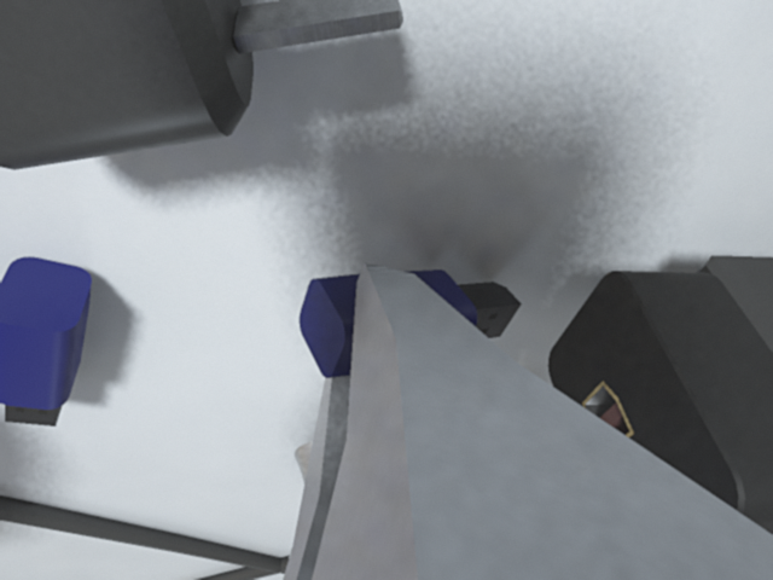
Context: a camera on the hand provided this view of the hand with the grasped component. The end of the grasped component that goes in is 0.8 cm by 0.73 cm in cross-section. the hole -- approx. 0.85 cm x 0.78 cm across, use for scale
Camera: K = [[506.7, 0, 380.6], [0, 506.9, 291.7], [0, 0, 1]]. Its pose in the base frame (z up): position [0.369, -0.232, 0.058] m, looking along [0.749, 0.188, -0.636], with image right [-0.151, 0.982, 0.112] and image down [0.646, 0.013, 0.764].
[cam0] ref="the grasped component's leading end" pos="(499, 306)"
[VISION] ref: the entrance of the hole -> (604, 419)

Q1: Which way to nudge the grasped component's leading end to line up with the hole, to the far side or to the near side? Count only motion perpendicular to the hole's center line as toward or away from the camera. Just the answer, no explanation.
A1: Near side

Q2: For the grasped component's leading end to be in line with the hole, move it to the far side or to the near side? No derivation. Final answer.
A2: Near side

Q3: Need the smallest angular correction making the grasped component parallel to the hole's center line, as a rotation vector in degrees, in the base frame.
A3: [18, 0, 14]

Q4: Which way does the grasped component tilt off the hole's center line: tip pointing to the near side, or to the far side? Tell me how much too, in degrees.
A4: Far side, 22°

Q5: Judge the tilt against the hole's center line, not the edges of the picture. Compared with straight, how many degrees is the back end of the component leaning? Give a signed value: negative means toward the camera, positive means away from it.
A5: -22°

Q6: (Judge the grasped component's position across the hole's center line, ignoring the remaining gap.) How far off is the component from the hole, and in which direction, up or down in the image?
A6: 18.3 mm up

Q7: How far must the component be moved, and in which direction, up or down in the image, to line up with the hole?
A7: 18.3 mm down

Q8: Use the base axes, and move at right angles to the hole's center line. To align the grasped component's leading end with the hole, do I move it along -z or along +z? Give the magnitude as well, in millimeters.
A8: +z, 23.9 mm

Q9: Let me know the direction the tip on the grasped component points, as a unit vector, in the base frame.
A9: [0.24, 0.92, -0.31]

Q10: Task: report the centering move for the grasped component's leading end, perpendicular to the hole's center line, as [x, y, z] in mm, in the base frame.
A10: [-3.5, 0.0, 23.9]

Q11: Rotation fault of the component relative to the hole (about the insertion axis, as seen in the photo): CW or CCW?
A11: CCW

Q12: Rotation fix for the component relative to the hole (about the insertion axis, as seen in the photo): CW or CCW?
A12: CW

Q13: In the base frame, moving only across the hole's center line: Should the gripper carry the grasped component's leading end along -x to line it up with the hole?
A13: Yes

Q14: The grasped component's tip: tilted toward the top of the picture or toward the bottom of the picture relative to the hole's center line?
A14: Up
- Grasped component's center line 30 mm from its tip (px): (355, 323)
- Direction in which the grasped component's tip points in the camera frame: [0.83, -0.07, 0.55]
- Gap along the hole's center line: 8.6 mm
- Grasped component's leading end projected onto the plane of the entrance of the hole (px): (543, 306)
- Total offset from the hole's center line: 24.2 mm
